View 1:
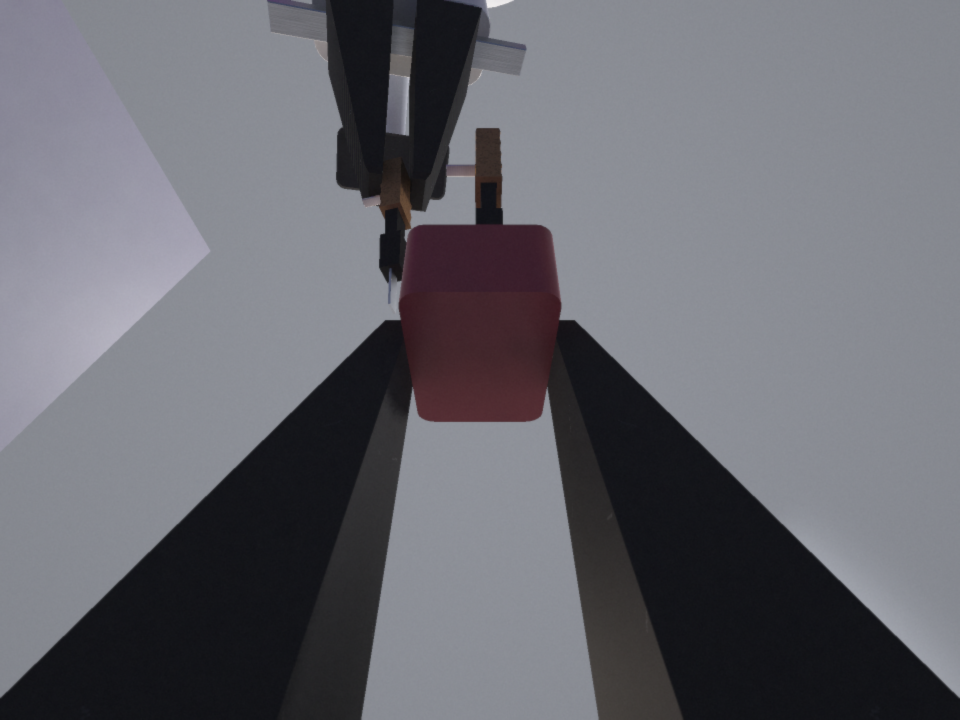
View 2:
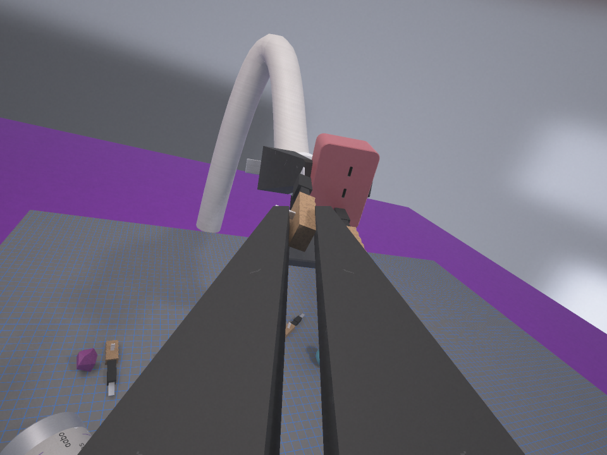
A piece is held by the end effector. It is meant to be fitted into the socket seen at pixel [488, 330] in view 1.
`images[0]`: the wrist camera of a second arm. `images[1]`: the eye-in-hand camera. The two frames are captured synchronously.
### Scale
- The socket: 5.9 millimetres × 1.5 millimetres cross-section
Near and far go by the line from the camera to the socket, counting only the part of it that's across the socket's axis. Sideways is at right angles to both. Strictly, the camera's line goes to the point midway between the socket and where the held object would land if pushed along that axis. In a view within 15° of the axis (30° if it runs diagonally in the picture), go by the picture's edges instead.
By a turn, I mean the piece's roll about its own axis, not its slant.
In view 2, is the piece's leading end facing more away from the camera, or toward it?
away
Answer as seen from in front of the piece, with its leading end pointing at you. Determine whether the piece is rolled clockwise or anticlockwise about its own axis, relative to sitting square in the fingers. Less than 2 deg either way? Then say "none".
anticlockwise
